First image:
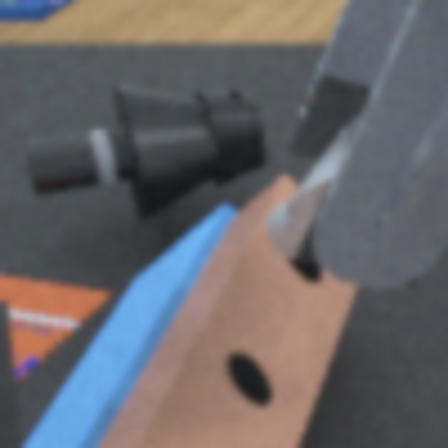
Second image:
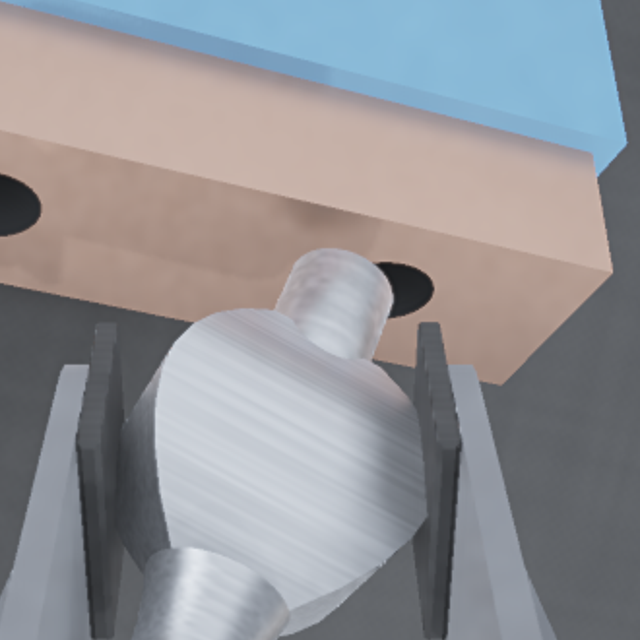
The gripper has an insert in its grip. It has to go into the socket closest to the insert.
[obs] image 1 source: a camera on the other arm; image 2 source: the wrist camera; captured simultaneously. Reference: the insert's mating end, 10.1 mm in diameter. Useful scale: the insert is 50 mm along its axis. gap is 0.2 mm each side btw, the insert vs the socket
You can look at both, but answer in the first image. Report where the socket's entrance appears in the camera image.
(303, 261)
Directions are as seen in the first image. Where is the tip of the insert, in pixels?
(287, 233)
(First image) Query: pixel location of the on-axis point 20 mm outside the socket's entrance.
(379, 201)
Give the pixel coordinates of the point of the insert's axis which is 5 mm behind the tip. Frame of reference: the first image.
(303, 222)
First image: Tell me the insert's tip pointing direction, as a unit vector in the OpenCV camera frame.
[-0.54, 0.39, 0.74]
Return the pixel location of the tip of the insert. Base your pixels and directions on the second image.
(343, 284)
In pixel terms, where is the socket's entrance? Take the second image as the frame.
(382, 291)
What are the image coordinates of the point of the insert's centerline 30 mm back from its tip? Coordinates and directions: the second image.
(238, 541)
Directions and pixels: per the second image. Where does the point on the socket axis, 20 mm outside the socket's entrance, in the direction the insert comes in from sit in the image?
(392, 465)
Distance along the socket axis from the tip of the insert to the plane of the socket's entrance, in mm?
6 mm
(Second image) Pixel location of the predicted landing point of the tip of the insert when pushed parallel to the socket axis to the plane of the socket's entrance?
(341, 233)
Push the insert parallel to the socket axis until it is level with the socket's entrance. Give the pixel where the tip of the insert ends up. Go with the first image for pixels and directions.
(264, 251)
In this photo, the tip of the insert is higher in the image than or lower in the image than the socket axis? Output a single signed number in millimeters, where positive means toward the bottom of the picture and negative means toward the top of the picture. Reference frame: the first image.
-6
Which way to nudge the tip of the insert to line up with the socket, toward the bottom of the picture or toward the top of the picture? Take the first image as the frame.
down
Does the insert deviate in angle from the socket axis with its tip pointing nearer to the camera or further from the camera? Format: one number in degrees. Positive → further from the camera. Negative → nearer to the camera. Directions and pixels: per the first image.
20
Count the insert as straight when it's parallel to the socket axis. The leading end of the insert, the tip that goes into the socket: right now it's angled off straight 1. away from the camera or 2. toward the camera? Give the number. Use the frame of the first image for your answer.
1
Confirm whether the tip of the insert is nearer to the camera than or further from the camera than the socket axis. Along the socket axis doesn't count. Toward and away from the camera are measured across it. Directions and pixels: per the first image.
nearer
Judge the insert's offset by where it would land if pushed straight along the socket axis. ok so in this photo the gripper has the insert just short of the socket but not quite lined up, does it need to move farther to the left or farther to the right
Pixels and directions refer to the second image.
farther to the right
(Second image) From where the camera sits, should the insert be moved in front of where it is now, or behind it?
behind
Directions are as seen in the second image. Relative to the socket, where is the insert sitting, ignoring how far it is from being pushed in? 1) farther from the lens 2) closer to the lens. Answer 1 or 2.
2
